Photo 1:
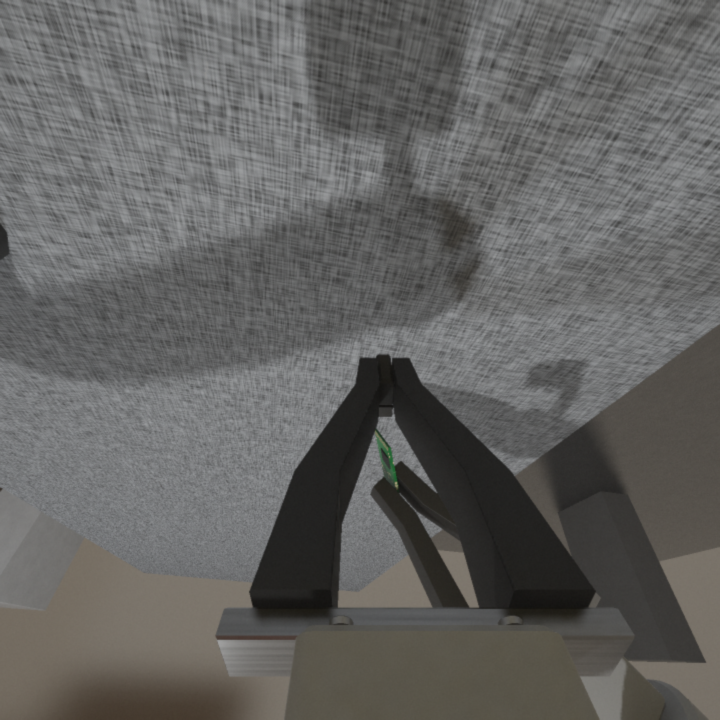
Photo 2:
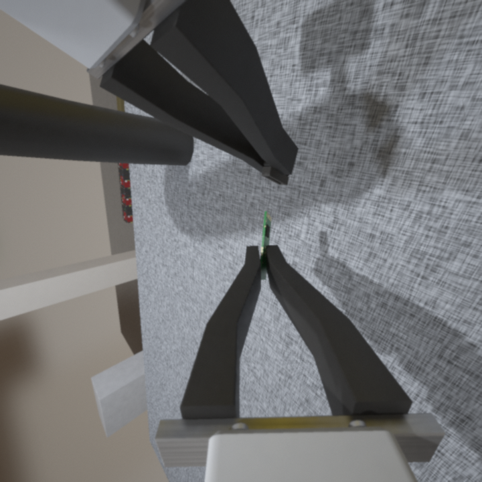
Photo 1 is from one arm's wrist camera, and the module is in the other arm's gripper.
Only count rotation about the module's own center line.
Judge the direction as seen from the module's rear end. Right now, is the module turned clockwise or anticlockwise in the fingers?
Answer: anticlockwise
